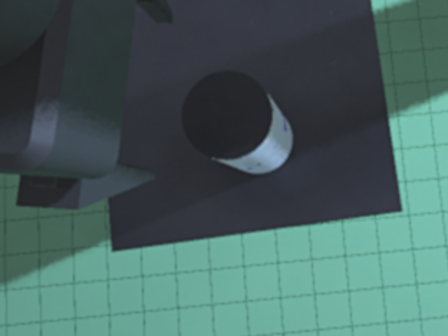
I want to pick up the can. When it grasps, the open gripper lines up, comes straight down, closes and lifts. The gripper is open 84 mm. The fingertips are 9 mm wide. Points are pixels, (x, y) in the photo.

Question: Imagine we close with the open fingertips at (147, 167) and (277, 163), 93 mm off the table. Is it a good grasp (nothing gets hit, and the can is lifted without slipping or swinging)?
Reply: No
